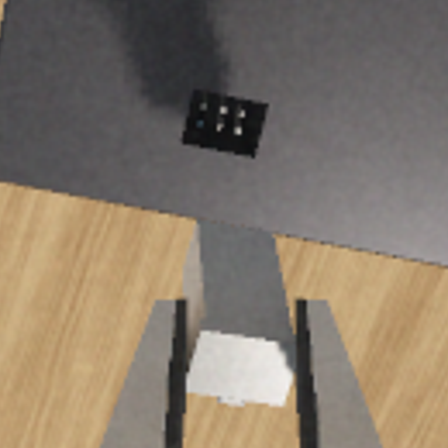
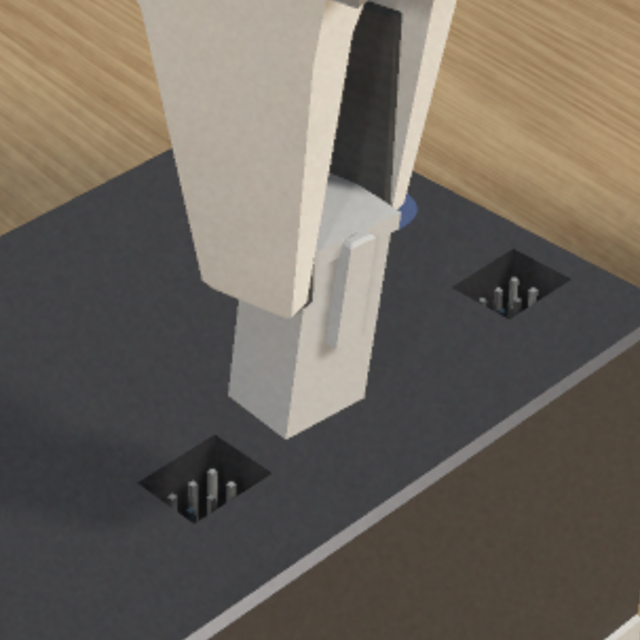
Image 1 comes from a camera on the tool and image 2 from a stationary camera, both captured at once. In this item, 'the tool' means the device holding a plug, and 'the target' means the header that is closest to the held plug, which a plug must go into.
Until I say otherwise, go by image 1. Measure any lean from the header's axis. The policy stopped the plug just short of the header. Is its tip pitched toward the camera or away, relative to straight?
Its tip is pitched toward the camera.

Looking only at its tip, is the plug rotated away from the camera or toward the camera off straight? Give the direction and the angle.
Toward the camera, 5°

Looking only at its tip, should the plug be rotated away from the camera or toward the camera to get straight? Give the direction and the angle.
Away from the camera, 5°

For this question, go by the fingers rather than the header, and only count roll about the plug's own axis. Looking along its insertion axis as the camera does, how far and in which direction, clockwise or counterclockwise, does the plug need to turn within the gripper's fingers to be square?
It needs to turn 15° counterclockwise in the fingers.

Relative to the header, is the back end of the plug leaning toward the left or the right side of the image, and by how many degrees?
Toward the right side, 3 degrees

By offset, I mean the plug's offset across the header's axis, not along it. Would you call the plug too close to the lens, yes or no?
No

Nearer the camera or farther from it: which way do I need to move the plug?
Nearer the camera.
